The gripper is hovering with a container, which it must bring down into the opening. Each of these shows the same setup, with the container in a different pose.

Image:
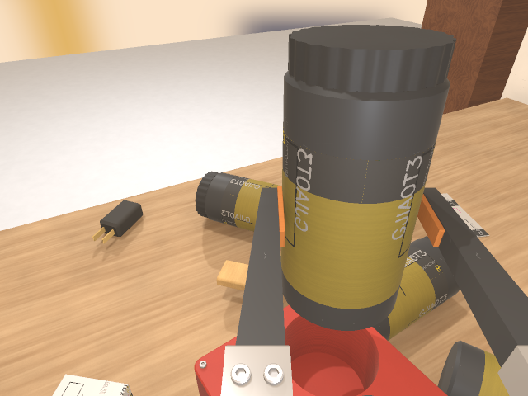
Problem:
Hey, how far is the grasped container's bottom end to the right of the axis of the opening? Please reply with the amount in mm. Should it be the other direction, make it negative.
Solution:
-1.5

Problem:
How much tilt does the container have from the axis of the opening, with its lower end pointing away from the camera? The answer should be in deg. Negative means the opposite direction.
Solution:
-3

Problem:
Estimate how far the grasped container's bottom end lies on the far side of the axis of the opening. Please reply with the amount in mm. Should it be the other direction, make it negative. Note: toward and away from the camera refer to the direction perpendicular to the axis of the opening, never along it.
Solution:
-2.0

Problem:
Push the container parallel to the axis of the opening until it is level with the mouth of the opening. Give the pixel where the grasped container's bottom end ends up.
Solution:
(326, 352)

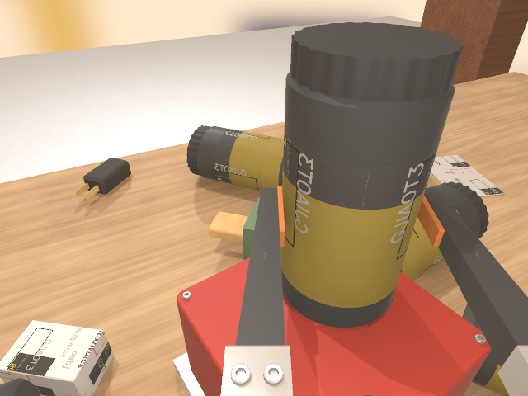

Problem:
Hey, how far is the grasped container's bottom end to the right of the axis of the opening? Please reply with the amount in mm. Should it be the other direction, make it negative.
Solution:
+0.2

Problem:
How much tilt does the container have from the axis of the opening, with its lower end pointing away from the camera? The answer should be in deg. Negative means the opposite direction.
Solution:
0

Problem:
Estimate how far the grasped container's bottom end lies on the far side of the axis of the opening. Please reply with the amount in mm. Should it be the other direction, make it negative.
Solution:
-0.7

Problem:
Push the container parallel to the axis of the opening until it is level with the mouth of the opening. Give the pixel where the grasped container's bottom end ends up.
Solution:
(334, 282)

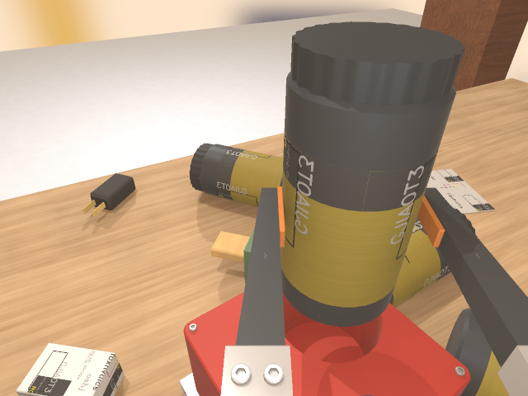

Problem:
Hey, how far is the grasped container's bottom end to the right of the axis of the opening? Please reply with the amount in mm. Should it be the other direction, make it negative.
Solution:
0.0

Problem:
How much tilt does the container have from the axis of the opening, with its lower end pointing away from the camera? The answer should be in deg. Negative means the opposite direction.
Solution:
0

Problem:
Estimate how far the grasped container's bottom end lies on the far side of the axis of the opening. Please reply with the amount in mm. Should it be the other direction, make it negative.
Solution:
0.0

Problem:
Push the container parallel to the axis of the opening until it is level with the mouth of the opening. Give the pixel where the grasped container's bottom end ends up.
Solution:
(328, 313)

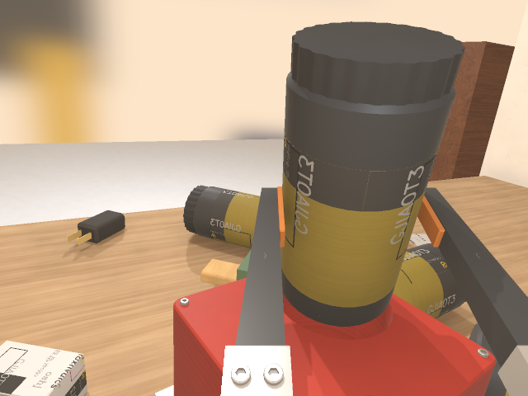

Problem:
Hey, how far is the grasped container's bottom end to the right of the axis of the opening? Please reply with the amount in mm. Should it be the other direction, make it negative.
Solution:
-1.2

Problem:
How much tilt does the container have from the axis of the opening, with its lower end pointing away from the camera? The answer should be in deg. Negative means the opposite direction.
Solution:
+18

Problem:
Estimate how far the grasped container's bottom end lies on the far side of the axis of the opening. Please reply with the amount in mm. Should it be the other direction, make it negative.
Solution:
+3.9

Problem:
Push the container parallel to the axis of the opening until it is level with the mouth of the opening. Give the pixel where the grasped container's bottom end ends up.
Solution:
(331, 295)

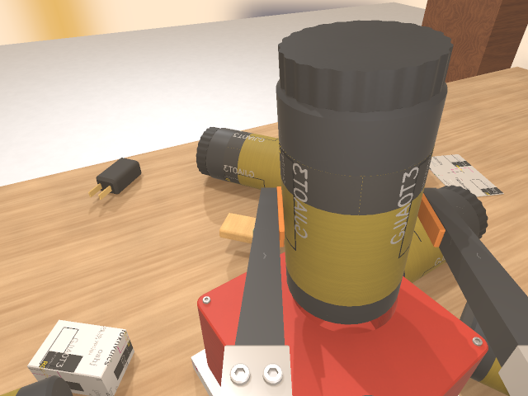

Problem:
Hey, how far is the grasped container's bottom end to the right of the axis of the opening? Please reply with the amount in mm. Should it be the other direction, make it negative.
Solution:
-1.7

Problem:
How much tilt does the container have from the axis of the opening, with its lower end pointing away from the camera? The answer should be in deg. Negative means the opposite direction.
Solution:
+3

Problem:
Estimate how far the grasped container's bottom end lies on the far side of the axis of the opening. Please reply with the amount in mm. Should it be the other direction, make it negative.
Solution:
-6.6

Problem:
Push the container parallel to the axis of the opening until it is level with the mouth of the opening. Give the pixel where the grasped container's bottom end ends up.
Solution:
(338, 295)

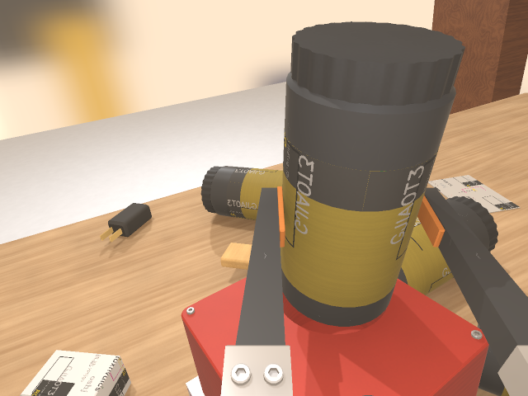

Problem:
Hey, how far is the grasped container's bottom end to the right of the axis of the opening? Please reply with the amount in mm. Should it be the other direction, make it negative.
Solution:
+1.6

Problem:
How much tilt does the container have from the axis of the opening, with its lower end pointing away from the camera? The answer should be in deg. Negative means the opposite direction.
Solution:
+8

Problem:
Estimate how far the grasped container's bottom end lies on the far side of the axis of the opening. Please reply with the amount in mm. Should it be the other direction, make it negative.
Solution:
-2.0

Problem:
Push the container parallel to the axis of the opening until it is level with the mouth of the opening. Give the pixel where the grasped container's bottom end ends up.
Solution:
(334, 293)

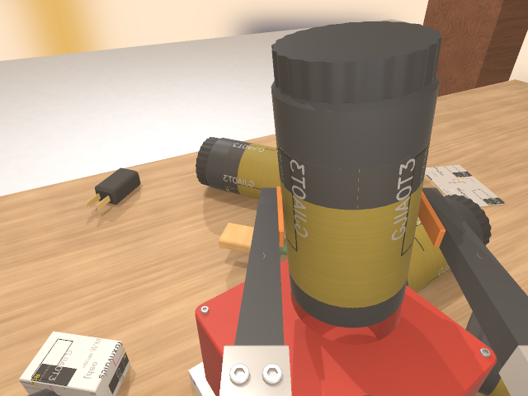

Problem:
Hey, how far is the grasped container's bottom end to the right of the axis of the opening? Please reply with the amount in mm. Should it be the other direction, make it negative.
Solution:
-1.0

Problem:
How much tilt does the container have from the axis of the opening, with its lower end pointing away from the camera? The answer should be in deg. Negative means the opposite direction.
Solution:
+2

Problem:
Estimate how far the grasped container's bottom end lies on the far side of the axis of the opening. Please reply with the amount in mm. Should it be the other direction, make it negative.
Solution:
-3.1

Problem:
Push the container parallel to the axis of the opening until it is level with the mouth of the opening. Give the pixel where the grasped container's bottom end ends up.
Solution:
(342, 300)

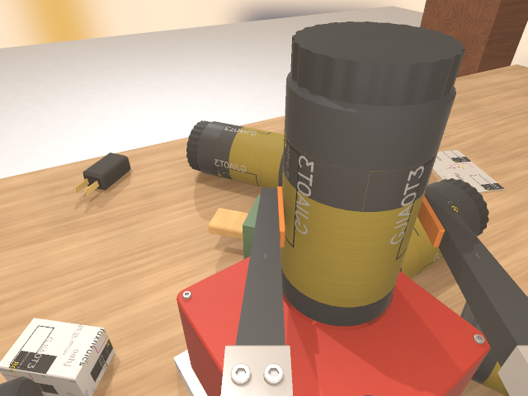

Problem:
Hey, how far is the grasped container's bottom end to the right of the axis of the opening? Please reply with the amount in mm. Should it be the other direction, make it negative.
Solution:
0.0

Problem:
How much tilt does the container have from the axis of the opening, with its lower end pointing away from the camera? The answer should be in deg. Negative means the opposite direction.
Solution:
0

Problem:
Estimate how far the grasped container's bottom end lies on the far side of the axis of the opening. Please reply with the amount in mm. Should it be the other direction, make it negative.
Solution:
+0.1

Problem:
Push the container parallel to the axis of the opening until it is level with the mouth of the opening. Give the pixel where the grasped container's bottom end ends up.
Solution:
(334, 280)
